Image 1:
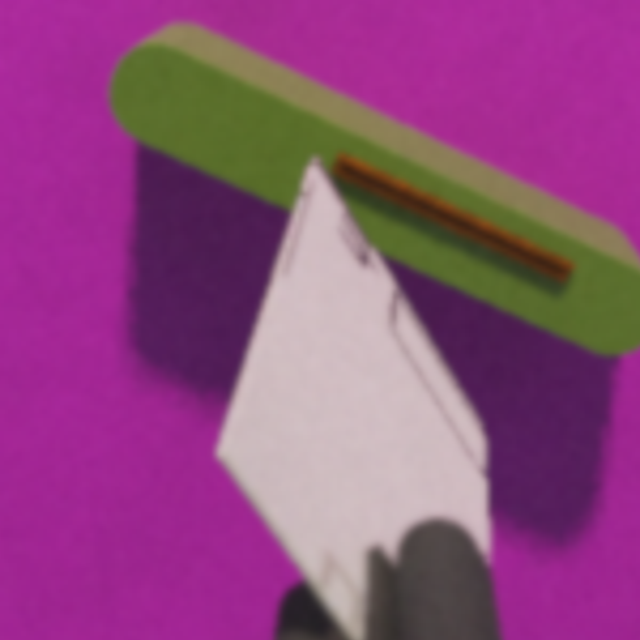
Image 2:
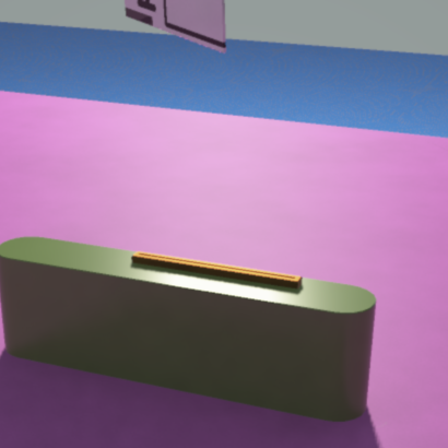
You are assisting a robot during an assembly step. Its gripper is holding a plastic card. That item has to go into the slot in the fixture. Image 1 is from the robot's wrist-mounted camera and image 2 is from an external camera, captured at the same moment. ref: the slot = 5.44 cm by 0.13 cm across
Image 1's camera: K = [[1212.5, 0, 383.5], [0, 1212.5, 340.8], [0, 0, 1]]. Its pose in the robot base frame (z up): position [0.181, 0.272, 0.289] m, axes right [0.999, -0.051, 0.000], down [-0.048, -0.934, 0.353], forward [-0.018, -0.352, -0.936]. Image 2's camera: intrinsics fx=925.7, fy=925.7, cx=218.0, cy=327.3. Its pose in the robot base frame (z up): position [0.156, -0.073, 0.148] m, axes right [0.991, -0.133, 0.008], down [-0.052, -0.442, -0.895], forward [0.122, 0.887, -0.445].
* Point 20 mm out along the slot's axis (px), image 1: [459, 245]
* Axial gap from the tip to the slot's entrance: 71.9 mm

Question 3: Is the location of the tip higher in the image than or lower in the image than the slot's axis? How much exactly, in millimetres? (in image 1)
Higher, 5.8 mm
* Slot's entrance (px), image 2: [214, 265]
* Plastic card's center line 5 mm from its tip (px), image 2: [171, 16]

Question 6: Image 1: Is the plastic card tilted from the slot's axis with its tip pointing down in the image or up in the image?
Up
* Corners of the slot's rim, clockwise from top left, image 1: [346, 166], [561, 267], [558, 272], [344, 171]
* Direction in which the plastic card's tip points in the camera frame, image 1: [0.05, -0.44, 0.90]
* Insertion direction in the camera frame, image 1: [0.00, -0.35, 0.94]
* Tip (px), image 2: [172, 33]
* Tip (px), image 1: [401, 300]
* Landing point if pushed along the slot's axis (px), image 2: [175, 259]
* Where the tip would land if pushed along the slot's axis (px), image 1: [397, 194]
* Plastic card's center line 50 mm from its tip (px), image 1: [388, 466]

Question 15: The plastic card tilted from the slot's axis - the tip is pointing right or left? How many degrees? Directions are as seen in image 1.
Right, 3 deg

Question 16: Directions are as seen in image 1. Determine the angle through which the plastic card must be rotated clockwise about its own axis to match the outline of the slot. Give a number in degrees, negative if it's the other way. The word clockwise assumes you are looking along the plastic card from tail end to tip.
-35

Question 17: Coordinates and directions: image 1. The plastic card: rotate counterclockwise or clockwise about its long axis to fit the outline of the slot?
Counterclockwise
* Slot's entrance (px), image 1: [454, 220]
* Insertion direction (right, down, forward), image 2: [-0.01, 0.90, 0.45]

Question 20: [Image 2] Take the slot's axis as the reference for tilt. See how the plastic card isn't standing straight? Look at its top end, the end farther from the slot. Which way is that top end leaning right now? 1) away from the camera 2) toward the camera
2

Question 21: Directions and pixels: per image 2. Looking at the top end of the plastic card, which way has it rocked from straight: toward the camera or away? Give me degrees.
Toward the camera, 6°
